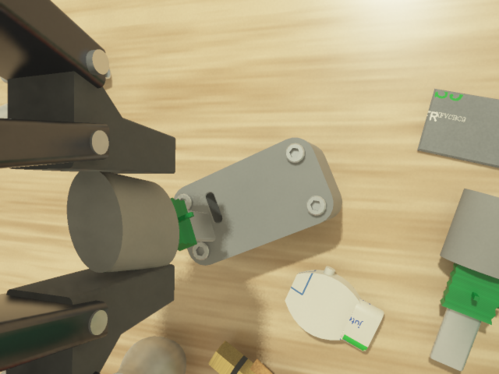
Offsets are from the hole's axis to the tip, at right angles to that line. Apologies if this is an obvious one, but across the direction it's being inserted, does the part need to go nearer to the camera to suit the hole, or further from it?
nearer

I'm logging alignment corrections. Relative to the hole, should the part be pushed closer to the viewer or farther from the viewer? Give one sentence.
It should be pushed closer to the viewer.

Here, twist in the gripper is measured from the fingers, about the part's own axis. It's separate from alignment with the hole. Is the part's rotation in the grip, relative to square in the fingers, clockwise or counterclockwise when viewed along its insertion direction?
Counterclockwise

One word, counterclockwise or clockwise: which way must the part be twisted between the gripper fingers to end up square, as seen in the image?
clockwise

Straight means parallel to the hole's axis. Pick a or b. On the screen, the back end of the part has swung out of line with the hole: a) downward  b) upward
b

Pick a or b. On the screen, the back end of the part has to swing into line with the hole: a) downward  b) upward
a

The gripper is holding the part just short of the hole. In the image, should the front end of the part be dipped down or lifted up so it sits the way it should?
up

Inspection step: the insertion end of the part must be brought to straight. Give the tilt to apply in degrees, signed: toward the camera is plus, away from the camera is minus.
-2.1°

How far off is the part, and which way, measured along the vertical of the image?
6.3 mm toward the bottom

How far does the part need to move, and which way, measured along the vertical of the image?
6.3 mm toward the top

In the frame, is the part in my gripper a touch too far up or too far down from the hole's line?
down
